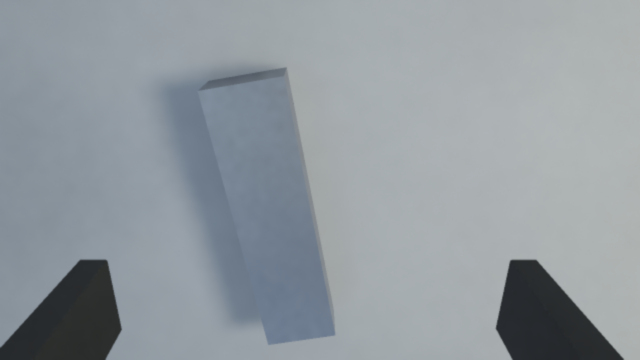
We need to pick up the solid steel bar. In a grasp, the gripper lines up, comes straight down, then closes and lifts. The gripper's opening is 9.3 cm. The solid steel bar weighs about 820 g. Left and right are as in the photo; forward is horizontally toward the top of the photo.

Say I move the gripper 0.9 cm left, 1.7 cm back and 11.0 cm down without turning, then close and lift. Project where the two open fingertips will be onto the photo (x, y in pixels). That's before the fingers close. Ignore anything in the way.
(193, 179) and (388, 180)

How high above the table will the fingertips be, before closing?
0.7 cm

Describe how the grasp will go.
It's held firmly, and lifts cleanly.

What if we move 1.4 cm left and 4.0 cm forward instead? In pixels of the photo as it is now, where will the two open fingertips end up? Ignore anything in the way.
(10, 134) and (468, 136)

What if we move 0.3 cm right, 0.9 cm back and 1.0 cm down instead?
(147, 298) and (492, 298)

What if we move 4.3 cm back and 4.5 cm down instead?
(184, 313) and (437, 313)

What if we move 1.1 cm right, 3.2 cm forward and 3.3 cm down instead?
(182, 125) and (514, 127)

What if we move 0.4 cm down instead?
(121, 286) and (496, 286)

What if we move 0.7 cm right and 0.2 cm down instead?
(147, 290) and (526, 290)

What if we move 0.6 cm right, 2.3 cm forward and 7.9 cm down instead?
(202, 114) and (446, 116)

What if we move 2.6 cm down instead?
(150, 240) and (468, 240)
